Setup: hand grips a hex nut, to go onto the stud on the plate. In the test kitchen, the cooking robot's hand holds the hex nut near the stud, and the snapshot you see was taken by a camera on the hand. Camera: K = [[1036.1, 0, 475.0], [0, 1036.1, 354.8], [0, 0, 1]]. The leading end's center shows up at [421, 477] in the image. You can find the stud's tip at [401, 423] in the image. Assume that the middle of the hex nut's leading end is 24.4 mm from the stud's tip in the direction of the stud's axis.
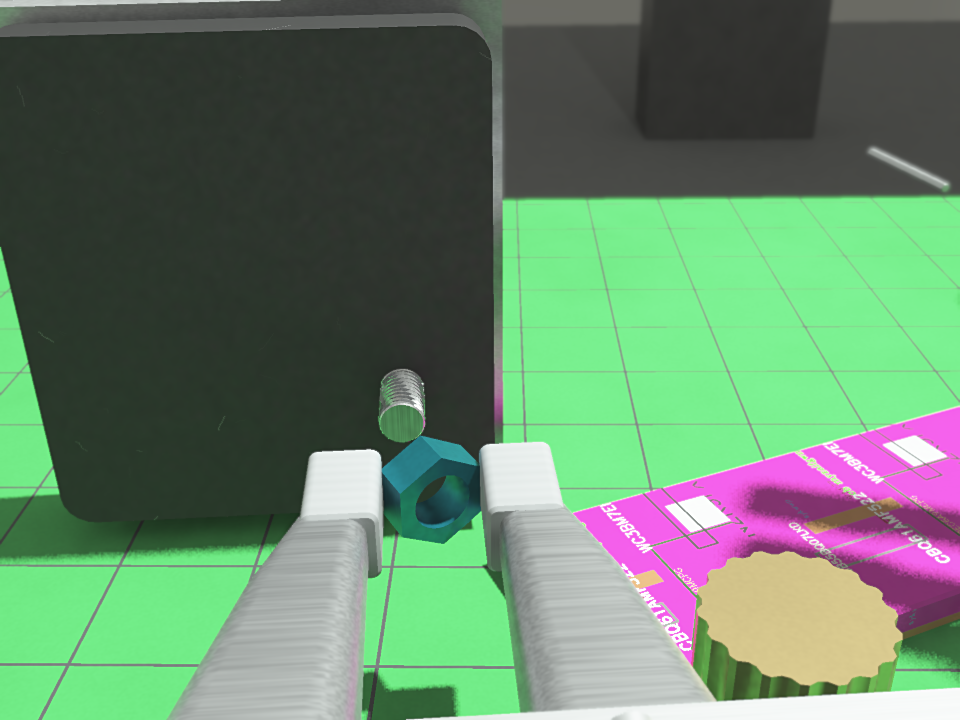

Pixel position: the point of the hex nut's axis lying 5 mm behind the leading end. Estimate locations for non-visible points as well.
[436, 495]
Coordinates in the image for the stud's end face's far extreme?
[402, 443]
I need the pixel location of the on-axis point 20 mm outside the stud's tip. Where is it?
[401, 491]
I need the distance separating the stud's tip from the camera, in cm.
17.5 cm
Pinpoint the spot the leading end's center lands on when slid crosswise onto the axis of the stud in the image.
[401, 508]
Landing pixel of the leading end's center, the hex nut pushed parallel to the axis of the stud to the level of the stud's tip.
[418, 395]
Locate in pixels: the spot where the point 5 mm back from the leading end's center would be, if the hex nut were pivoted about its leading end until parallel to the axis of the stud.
[421, 497]
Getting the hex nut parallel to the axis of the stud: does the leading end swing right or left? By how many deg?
right, 26 degrees
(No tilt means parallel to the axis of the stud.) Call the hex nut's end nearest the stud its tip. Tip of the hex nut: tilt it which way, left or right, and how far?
26° to the right
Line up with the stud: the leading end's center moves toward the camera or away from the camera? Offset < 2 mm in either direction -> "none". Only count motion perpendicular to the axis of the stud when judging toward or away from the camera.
away
